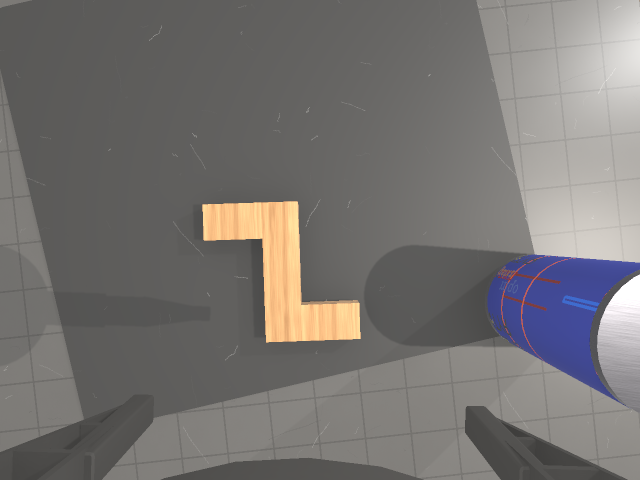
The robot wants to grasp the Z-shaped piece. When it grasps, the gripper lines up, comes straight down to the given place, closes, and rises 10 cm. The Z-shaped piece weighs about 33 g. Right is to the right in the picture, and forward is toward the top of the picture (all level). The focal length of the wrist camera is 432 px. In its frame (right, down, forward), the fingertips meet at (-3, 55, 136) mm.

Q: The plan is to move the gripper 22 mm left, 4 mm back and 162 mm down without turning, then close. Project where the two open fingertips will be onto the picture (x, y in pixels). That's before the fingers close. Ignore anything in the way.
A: (210, 321) and (352, 326)

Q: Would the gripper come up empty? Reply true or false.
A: true

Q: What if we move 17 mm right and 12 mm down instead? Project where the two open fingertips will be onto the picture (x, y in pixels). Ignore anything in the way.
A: (218, 394) and (502, 404)

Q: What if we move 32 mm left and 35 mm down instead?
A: (105, 373) and (353, 382)
